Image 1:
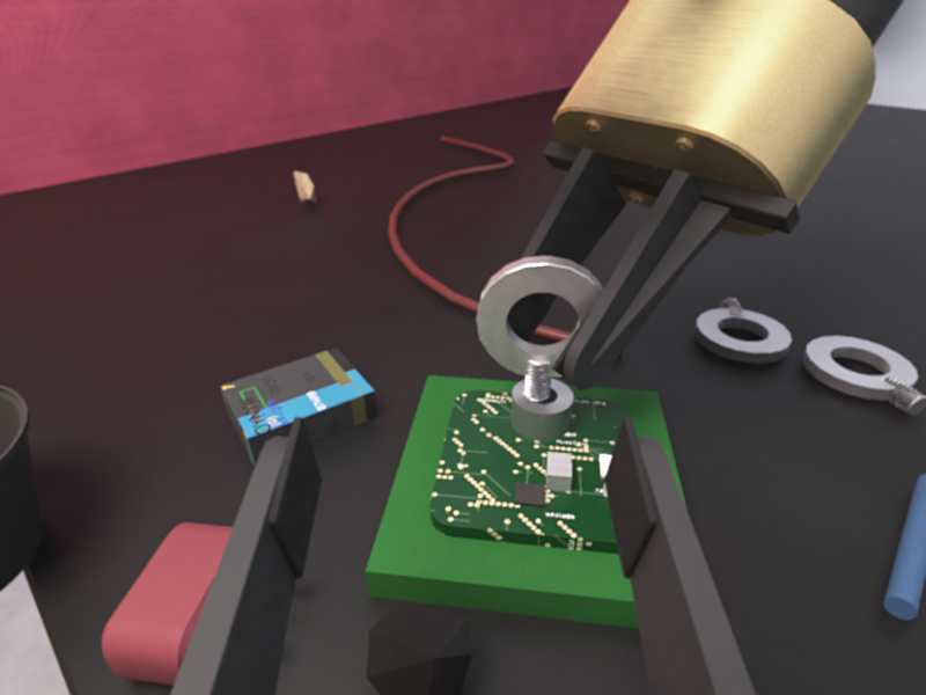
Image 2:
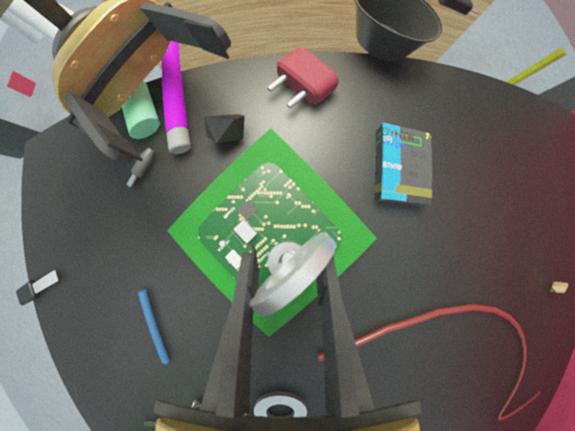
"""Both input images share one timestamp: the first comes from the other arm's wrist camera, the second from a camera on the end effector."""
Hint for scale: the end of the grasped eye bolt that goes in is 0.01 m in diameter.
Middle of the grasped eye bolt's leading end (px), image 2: (291, 259)

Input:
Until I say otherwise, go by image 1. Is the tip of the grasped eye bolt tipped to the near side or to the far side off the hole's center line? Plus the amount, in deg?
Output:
1° to the far side
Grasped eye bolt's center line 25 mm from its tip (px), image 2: (291, 270)
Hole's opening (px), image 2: (288, 262)
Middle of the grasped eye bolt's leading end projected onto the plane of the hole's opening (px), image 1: (536, 393)
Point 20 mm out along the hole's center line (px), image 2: (288, 270)
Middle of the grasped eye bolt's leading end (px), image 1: (536, 393)

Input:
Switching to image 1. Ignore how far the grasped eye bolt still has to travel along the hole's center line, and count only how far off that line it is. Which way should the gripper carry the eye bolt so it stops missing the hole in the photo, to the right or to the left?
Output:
It should carry it to the right.

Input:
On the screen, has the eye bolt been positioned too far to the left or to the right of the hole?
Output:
It has been positioned too far to the left.
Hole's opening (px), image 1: (542, 394)
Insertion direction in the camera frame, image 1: [0.01, 0.84, 0.54]
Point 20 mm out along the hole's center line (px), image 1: (546, 348)
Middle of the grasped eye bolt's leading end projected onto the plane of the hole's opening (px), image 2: (291, 259)
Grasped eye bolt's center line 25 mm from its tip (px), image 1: (541, 334)

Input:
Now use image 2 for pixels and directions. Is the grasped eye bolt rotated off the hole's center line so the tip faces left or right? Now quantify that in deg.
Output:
1° right
